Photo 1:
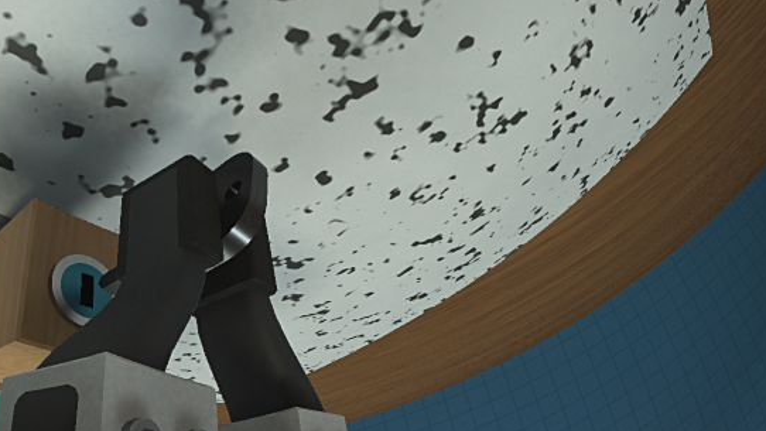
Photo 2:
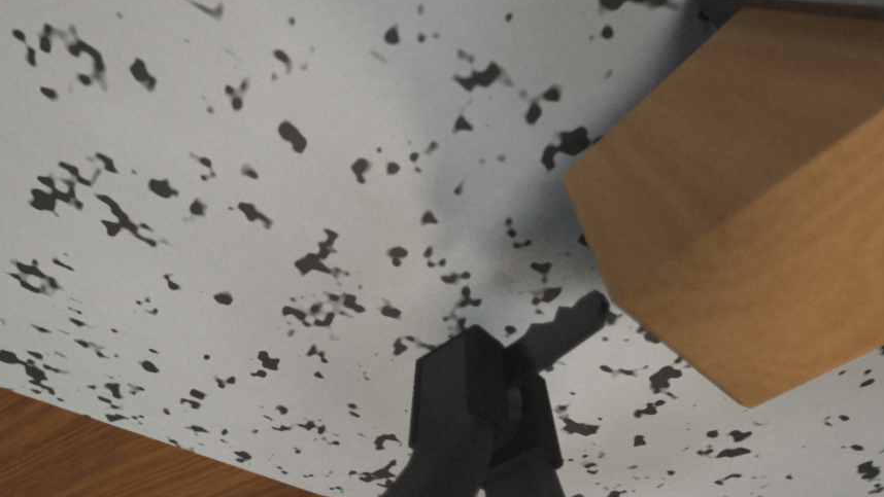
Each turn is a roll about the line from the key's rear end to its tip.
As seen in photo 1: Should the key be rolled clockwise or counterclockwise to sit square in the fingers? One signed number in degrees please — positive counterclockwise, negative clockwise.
14.3
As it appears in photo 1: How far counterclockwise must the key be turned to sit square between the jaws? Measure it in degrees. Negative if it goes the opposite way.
14.3
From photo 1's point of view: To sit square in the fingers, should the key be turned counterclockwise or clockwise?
counterclockwise
